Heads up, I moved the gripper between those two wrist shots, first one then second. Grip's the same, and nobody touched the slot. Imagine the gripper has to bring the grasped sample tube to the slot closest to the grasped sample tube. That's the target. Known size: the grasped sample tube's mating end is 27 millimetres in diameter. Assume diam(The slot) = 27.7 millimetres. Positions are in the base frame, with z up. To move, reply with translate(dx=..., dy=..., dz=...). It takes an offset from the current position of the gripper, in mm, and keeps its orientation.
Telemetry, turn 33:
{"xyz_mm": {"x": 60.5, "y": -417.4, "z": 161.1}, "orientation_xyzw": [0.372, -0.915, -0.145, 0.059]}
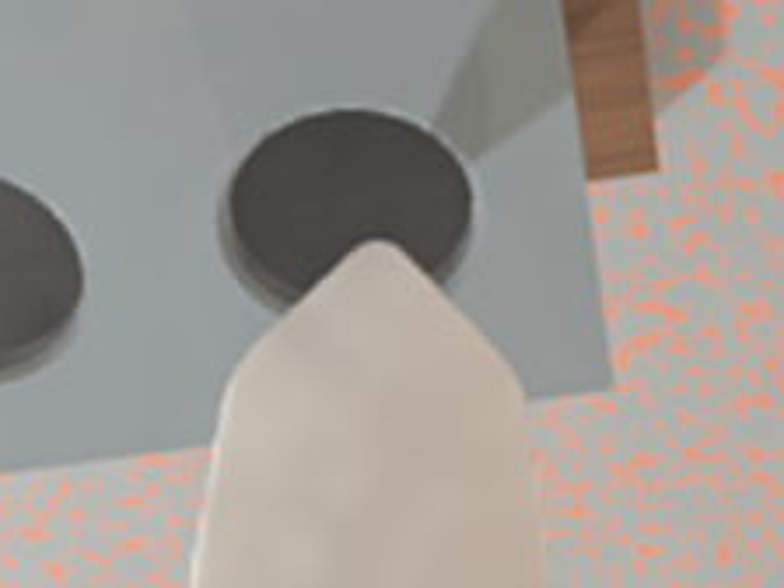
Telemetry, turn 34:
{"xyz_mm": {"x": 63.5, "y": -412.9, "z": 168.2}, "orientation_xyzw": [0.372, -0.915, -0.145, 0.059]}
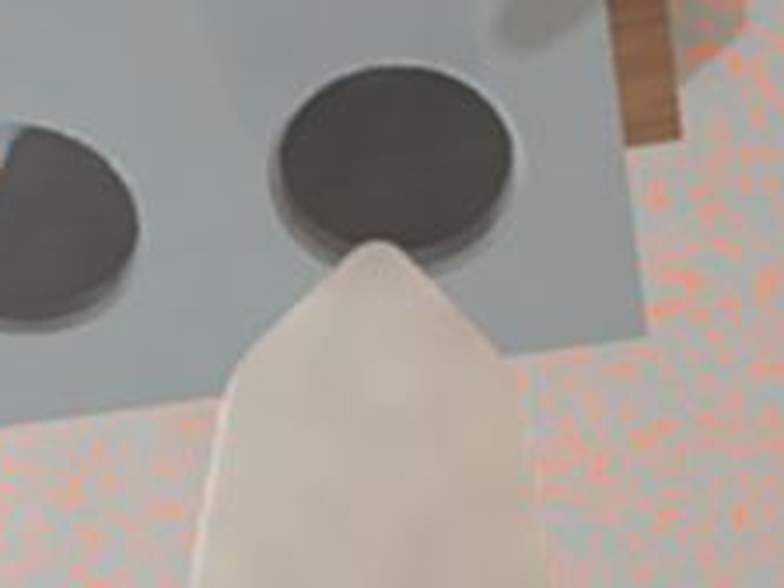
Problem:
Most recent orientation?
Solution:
[0.372, -0.915, -0.145, 0.059]
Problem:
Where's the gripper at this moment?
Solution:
{"x": 63.5, "y": -412.9, "z": 168.2}
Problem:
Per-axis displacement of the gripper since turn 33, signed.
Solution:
{"x": 3.0, "y": 4.5, "z": 7.1}
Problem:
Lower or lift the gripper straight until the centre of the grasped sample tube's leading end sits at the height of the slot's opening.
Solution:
translate(dx=0.0, dy=0.0, dz=-15.0)
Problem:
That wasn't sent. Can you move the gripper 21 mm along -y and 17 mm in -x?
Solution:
translate(dx=-17.0, dy=-21.0, dz=0.0)
